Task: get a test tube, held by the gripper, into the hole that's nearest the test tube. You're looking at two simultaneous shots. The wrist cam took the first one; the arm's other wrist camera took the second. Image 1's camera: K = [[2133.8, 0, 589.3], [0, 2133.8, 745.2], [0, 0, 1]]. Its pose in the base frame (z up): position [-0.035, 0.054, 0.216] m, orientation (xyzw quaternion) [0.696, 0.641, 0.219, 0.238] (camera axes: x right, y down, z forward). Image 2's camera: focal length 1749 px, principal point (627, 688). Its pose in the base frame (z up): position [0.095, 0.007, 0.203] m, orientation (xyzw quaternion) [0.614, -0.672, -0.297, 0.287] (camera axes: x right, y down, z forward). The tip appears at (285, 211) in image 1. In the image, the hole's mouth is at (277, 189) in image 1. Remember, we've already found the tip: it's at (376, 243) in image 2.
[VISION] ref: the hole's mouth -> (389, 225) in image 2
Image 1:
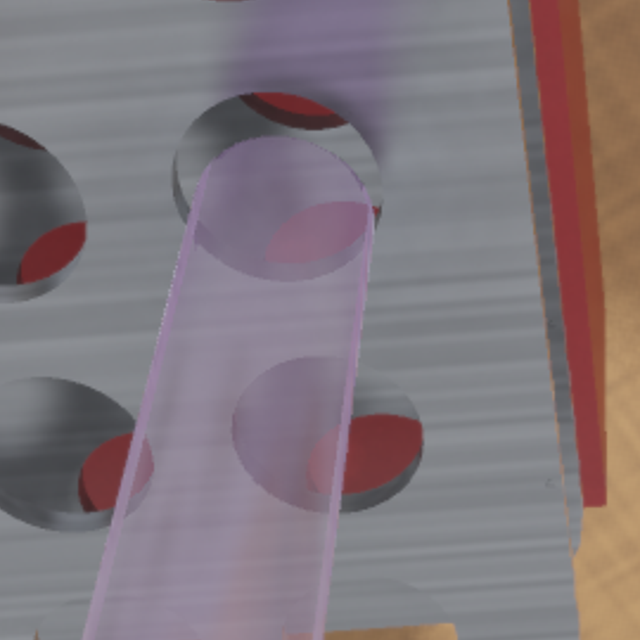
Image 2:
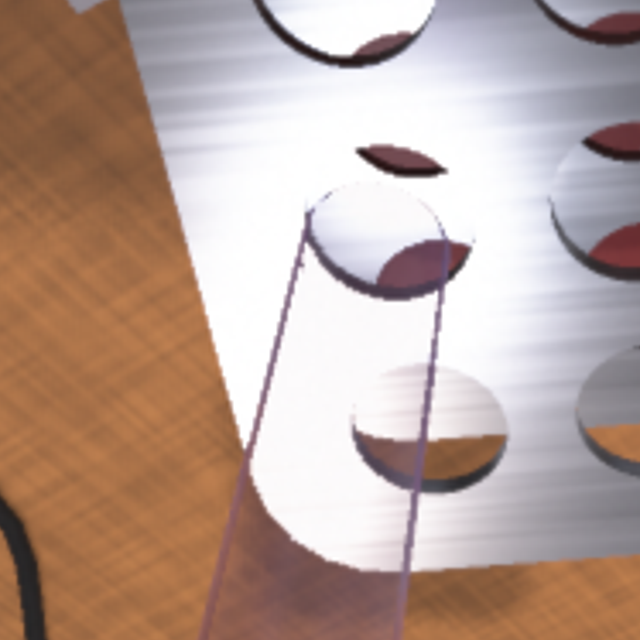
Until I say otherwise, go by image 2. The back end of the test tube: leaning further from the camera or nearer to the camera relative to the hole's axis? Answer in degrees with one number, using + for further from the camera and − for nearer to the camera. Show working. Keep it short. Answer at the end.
If it were straight, the test tube would be seen about 29° from end-on
It's seen about 30° from end-on
Its back end leans 30 - 29 = 1° further from the camera, so its tip points nearer to the camera
Final answer: +1
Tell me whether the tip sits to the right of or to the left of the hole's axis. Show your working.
Tip at (376, 243), hole at (389, 225)
Gap along the axis ≈ 2.8 mm
Pushed straight in, it lands at (379, 225)
Its miss has a component of 9.6 px to the left
Scale that way ≈ 13.09 px/mm
Offset = 9.6 / 13.09 = 0.7 mm
Final answer: Left
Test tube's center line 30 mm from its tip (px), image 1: (231, 497)
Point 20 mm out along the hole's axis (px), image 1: (243, 365)
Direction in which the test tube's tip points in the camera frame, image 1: [-0.01, -0.69, 0.73]
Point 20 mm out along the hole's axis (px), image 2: (364, 365)
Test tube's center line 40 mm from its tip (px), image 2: (313, 577)
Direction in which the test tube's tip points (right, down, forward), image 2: [-0.01, -0.69, 0.73]
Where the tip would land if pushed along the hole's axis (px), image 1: (289, 189)
